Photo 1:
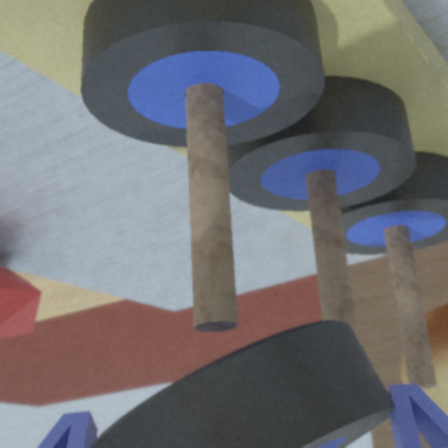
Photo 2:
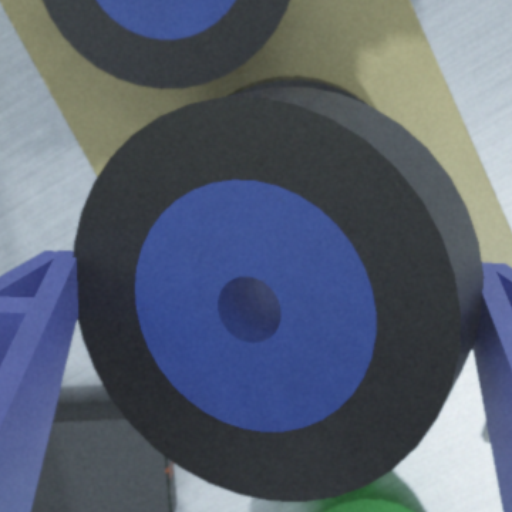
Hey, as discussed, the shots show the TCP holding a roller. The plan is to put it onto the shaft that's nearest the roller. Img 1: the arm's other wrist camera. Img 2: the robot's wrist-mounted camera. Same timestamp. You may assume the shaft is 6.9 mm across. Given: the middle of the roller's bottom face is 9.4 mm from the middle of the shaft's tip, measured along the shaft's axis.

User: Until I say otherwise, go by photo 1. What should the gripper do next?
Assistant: Swing the roller's tail end 22° to the left and 3° further from the camera, pivoting on its leading end. Move the roller 2.4 mm nearer to the camera. Then guide it straight on.
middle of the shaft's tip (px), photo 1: (216, 326)
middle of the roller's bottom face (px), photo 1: (222, 392)
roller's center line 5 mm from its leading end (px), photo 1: (236, 424)
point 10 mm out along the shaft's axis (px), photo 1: (219, 394)
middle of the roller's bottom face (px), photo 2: (296, 274)
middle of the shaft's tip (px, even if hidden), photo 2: (296, 272)
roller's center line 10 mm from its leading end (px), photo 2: (263, 299)
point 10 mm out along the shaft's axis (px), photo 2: (297, 295)
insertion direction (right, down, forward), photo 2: [0.01, -0.26, 0.97]
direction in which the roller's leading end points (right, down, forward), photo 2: [0.39, -0.25, 0.89]
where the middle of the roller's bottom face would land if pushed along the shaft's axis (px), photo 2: (295, 254)
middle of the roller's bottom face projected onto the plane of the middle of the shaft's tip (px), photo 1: (218, 330)
